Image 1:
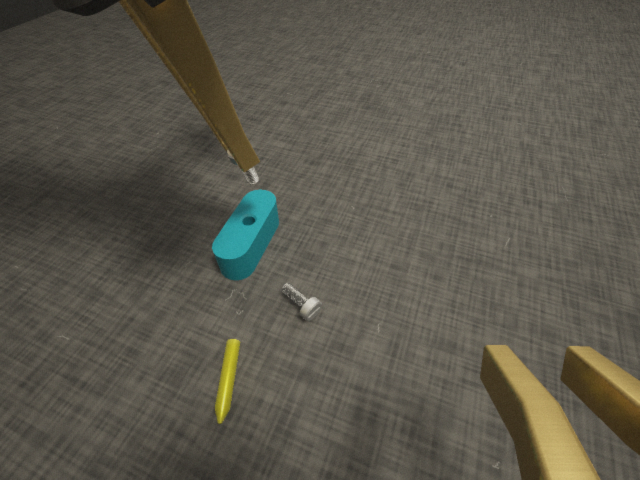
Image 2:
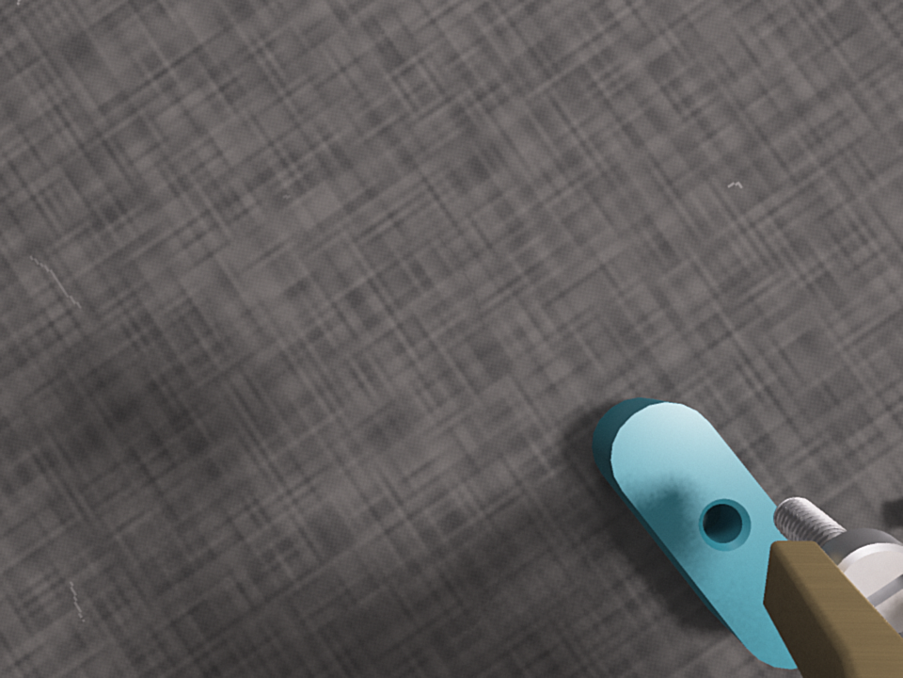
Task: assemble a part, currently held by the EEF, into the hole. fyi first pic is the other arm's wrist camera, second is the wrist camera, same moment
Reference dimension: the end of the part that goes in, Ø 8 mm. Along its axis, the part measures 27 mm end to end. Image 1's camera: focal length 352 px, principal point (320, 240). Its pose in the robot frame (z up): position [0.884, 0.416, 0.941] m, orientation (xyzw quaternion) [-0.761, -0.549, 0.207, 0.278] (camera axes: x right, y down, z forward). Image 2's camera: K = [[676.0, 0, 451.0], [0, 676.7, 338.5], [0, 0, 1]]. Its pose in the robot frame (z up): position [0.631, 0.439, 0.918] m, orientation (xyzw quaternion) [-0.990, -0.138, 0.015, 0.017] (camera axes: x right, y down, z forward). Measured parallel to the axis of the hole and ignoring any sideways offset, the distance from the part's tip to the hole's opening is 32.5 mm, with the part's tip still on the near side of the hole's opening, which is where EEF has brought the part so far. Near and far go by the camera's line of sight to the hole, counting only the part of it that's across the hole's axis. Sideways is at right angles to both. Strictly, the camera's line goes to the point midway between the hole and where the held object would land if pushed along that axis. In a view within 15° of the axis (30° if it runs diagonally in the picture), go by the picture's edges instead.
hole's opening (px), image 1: (248, 219)
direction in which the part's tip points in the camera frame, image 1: [0.17, 0.55, 0.82]
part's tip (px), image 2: (793, 516)
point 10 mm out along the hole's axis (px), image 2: (742, 535)
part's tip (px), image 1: (253, 180)
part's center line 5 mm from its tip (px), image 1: (250, 175)
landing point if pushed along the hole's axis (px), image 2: (726, 484)
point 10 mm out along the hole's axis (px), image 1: (245, 209)
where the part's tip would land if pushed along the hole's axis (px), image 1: (260, 214)
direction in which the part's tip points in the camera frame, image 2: [0.02, -0.16, 0.99]
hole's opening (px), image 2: (724, 525)
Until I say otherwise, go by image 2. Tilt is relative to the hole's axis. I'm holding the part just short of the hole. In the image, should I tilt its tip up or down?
Down
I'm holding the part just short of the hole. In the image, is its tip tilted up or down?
Up
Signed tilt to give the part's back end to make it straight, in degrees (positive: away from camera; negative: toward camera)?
-6°
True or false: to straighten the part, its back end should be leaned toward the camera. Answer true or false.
true
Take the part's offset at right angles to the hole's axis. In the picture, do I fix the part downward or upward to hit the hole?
Fix it downward in the picture.
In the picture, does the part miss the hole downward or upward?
It misses upward in the picture.
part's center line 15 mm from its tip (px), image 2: (837, 554)
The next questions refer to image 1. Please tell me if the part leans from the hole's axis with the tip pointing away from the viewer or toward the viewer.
away
